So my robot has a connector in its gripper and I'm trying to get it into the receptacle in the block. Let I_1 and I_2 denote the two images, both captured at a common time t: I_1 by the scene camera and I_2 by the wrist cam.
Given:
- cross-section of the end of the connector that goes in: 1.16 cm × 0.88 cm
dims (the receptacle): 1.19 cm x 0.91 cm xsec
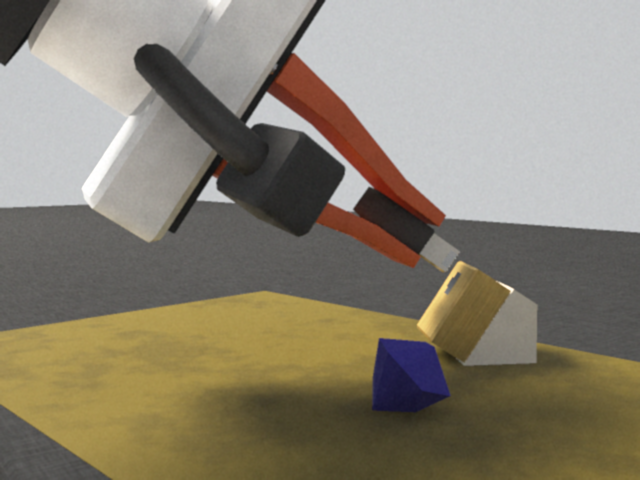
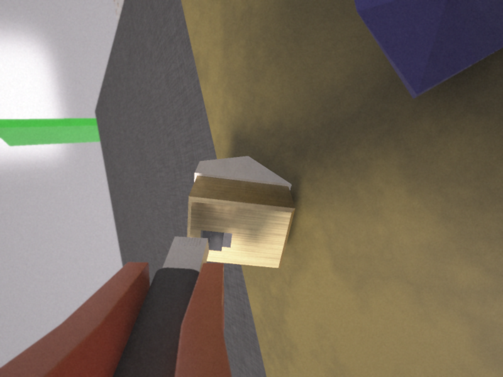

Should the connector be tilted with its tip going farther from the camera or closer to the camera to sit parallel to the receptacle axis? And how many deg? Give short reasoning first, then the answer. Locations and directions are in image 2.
If it were straight, the connector would be seen about 40° from end-on
It's seen about 49° from end-on
Its rear end leans 49 - 40 = 9° farther from the camera, so its tip points closer to the camera
=> 9° farther
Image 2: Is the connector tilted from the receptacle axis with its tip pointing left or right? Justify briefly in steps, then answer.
Tip at (192, 243)
30 mm back along its center line: (166, 326)
If it were straight, that would be at (171, 316)
The difference has a component of 3.5 px left
At about 3.88 px/mm, that's 3.5 / 3.88 = 0.9 mm
Its rear end leans asin(0.9 / 30) = 2° that way, so its tip points right
=> right
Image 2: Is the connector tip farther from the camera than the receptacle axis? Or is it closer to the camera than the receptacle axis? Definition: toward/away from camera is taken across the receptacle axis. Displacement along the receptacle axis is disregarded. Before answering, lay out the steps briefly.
Image 2: tip at (192, 243), receptacle at (216, 239)
Image 1: tip at (451, 262), receptacle at (452, 283)
Let g be the gap along the axis, d the offset away from image 2's camera, and s the offset to the right in image 2
s ≈ -8.1 mm
In image 2 it looks 2.7 mm out along the axis: 0.62 g + 0.79 d + 0.05 s = 2.7
In image 1 it looks 5.5 mm out along the axis: 0.95 g + 0.3 d + 0.03 s = 5.5
Solving: g = 6.4 mm, d = -1.1 mm
=> closer
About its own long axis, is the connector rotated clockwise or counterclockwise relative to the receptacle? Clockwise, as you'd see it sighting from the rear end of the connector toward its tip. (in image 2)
counterclockwise
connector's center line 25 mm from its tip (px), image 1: (407, 231)
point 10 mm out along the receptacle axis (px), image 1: (435, 271)
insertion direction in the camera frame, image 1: [0.84, 0.53, 0.12]
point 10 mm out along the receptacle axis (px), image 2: (213, 256)
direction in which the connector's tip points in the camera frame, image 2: [0.06, -0.58, 0.81]
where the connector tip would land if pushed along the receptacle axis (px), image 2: (195, 232)
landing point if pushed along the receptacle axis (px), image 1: (463, 269)
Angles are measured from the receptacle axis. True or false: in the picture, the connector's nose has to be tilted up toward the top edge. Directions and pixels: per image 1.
True
